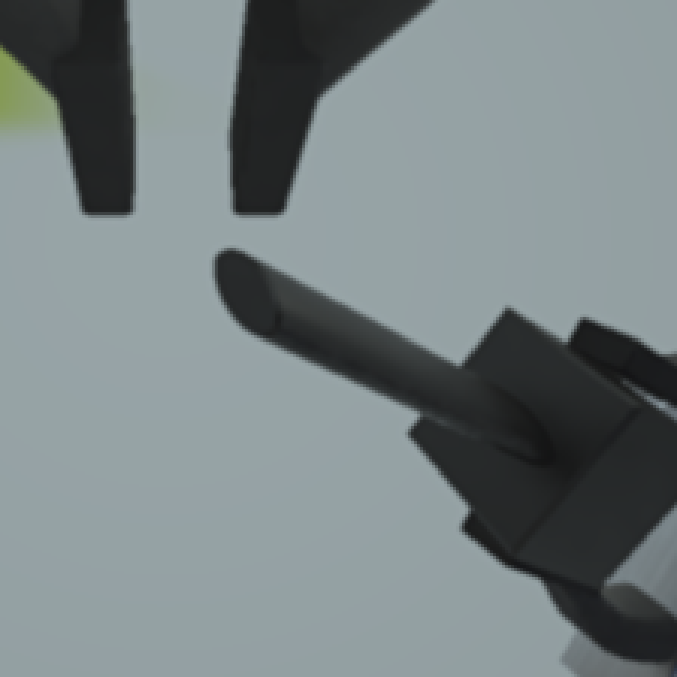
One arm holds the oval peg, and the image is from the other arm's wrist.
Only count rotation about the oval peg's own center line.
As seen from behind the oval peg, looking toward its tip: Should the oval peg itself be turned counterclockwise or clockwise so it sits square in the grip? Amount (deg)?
11° clockwise
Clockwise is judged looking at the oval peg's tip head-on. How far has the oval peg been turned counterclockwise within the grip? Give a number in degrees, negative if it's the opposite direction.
-11
